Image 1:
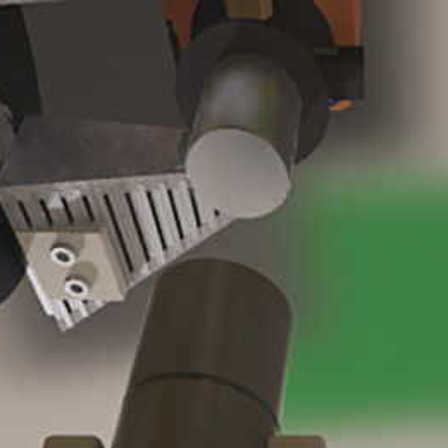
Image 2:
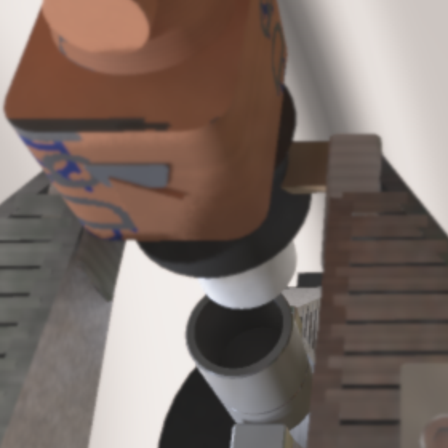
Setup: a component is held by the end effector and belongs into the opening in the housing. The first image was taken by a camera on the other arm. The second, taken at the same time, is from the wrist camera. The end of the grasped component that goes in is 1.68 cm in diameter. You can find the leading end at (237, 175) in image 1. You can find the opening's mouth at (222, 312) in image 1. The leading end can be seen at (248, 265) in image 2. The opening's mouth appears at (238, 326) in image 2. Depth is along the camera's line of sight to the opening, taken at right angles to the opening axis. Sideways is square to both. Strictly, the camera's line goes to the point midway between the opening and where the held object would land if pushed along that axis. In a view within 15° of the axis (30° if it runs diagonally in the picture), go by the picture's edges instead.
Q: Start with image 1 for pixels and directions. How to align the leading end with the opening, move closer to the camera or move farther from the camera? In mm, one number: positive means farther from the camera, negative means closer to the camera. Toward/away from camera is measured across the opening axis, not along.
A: +6.4
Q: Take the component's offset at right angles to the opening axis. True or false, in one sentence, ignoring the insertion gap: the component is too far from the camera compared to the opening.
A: False, it is not too far from the camera.
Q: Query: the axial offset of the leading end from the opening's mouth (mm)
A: 24.0 mm
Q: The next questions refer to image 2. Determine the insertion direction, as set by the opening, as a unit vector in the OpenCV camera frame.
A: [0.01, 0.54, 0.84]
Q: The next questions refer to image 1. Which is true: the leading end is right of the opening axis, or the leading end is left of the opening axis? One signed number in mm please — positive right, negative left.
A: -1.6
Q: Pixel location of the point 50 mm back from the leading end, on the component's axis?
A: (271, 16)
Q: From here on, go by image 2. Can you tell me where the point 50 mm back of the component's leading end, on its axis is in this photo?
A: (163, 54)
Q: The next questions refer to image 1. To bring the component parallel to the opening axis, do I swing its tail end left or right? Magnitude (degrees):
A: left, 0.4°
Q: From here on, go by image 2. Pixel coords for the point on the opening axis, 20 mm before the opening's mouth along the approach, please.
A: (215, 279)
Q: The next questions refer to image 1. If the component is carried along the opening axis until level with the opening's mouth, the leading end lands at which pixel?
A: (217, 278)
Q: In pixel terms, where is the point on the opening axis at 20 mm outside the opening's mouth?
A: (238, 226)
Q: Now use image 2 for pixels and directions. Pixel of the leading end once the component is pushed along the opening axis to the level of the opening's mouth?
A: (272, 323)
